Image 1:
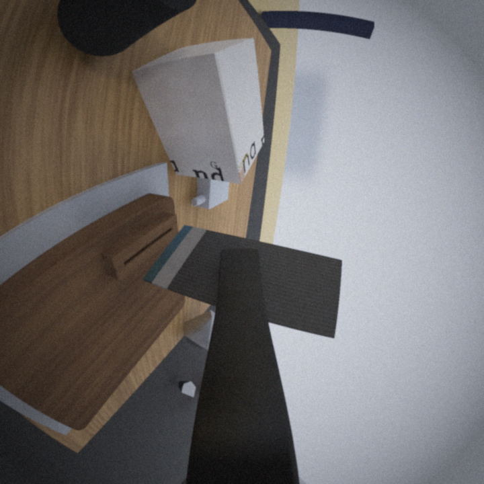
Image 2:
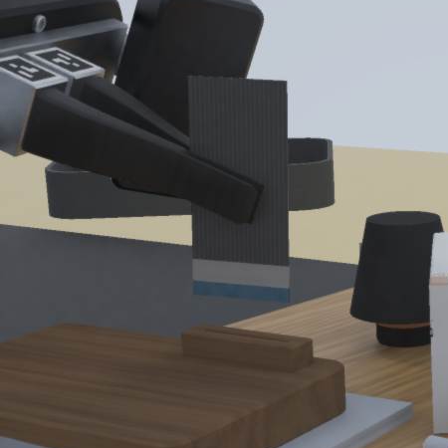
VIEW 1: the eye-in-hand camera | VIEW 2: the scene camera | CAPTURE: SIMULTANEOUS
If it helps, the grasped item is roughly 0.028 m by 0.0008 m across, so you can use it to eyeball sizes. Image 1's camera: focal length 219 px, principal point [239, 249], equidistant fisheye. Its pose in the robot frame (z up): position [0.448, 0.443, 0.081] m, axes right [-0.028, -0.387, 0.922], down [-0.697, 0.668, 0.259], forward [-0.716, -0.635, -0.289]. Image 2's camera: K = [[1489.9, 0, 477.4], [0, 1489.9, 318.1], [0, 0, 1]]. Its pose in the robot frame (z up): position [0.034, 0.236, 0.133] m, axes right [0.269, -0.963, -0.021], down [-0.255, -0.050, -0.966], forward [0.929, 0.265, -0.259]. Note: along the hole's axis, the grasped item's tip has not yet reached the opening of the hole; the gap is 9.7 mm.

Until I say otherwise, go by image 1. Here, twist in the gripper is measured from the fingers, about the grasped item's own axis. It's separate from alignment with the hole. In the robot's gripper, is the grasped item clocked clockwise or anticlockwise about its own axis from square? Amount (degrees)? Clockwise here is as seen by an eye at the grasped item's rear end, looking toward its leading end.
0 degrees

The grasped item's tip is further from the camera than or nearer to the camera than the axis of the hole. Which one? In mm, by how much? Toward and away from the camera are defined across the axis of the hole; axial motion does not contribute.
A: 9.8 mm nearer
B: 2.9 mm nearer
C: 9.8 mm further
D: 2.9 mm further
B

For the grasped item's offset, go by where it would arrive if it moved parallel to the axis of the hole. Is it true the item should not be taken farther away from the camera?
No

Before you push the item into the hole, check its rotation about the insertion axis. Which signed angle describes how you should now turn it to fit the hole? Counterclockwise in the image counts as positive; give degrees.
-13°

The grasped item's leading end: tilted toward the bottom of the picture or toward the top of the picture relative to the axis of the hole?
down
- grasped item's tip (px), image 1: [165, 250]
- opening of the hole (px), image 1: [150, 244]
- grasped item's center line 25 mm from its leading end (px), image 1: [229, 267]
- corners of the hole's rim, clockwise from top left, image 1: [124, 262], [172, 227], [172, 230], [125, 265]
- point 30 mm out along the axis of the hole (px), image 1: [218, 267]
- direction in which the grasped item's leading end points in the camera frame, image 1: [-0.94, -0.22, 0.28]
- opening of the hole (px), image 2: [245, 335]
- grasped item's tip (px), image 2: [241, 298]
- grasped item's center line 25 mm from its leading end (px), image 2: [239, 207]
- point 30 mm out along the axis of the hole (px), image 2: [239, 227]
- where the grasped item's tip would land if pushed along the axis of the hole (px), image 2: [243, 332]
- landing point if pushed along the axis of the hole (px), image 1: [146, 243]
